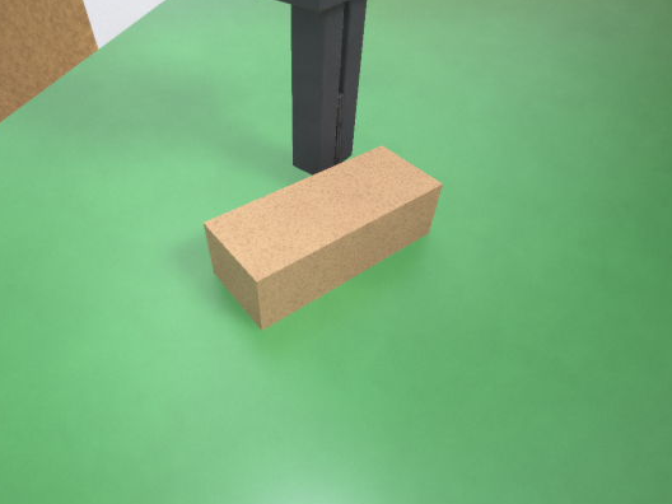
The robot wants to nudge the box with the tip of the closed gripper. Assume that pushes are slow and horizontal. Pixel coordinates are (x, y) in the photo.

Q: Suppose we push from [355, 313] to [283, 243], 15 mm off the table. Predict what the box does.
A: It slides, and turns clockwise by about 30° (seen from above).
